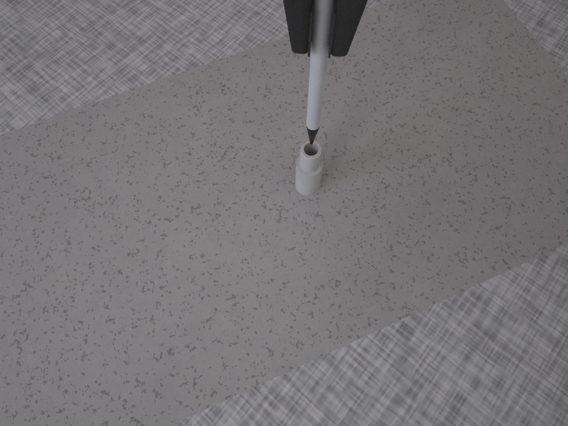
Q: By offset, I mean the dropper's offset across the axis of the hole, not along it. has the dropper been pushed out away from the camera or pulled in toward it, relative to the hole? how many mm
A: pushed out away from the camera, 1.1 mm
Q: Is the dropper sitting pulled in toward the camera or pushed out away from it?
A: Pushed out away from the camera, 1.1 mm.
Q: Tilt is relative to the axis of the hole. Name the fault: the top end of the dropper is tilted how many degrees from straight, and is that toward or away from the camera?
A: 2.6 degrees away from the camera
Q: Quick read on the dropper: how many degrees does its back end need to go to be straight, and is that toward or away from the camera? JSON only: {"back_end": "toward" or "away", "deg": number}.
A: {"back_end": "toward", "deg": 2.6}
